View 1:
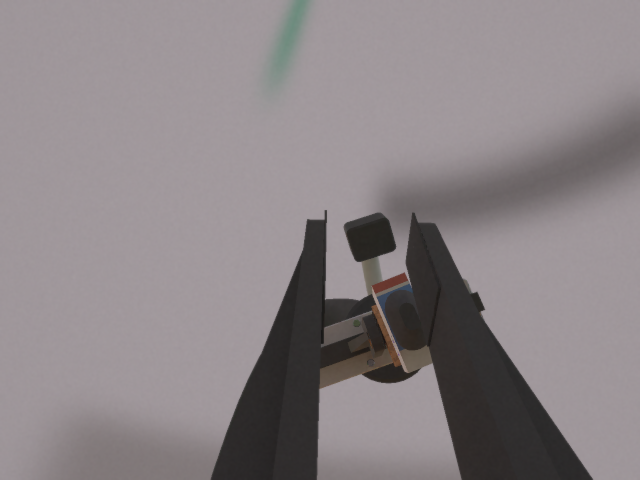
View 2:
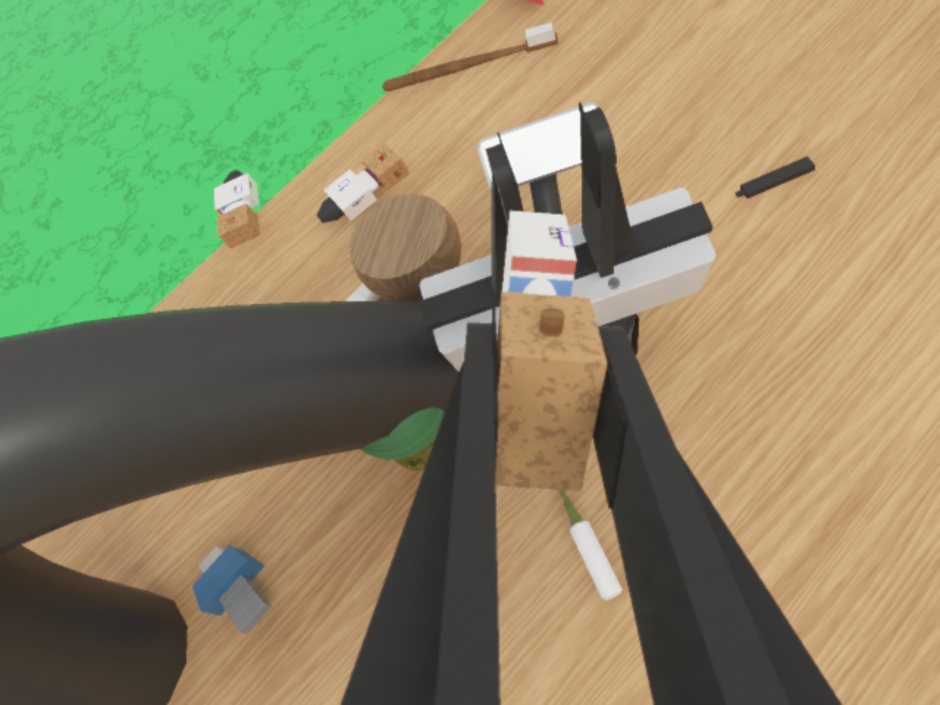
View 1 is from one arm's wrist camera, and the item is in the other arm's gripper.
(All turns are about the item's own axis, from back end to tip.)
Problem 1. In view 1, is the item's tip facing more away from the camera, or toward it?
toward
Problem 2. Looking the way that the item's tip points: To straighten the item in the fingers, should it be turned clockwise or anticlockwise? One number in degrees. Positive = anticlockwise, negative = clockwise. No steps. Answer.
2
